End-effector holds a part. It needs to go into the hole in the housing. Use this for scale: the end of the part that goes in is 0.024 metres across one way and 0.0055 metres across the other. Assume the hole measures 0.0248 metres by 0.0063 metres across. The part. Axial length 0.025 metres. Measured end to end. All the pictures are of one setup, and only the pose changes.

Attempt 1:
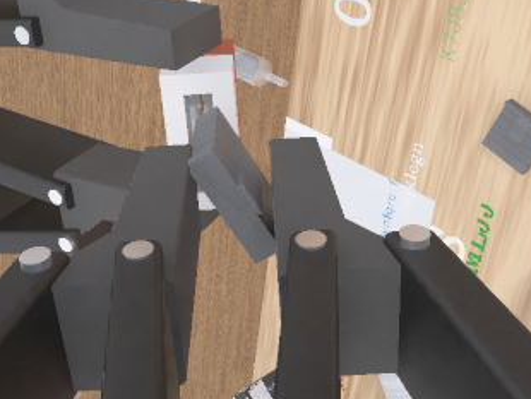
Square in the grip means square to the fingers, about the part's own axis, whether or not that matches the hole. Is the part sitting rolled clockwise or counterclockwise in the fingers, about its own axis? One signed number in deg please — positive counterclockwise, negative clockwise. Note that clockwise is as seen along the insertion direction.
28

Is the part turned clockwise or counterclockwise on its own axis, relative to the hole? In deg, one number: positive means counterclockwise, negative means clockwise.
28

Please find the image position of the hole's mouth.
(202, 144)

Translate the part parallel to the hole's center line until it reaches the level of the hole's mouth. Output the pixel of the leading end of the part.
(236, 146)

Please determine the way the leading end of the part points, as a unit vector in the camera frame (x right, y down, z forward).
[-0.02, -0.40, 0.92]

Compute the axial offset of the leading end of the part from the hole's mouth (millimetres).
3.8 mm

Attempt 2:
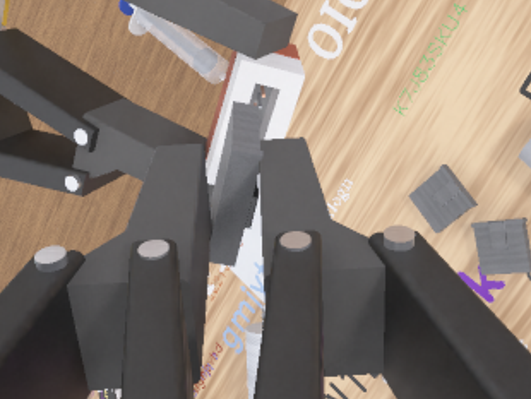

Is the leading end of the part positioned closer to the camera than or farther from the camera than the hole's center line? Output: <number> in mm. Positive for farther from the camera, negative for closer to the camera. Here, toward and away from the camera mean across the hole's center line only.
-4.3

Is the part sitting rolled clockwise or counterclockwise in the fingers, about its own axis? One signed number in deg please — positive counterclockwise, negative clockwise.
-16

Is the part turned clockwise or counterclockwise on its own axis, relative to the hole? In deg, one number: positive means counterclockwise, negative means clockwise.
3

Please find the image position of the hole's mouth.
(253, 131)

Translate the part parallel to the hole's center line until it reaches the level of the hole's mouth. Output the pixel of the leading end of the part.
(232, 116)

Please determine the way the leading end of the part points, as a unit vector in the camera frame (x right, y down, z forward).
[-0.02, -0.44, 0.90]

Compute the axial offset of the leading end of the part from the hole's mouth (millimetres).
18.6 mm

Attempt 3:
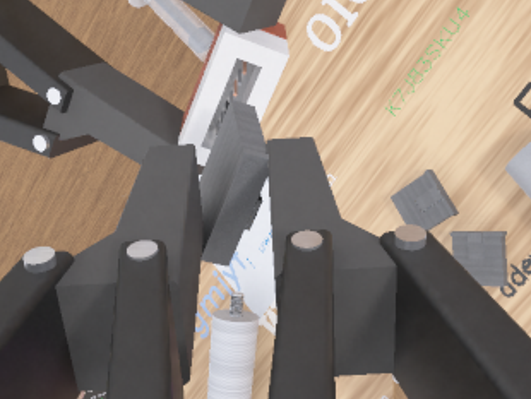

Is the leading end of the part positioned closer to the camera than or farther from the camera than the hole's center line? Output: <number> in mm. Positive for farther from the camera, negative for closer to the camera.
3.0

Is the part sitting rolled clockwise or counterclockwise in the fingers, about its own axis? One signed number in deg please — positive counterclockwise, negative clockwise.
-24

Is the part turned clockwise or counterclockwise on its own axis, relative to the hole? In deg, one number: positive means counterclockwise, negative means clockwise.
1

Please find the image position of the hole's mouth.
(230, 107)

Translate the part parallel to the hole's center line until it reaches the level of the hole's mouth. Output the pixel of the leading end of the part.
(225, 118)

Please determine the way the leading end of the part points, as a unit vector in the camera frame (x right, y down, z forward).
[-0.14, -0.47, 0.87]

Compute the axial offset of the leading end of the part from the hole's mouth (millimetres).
15.5 mm
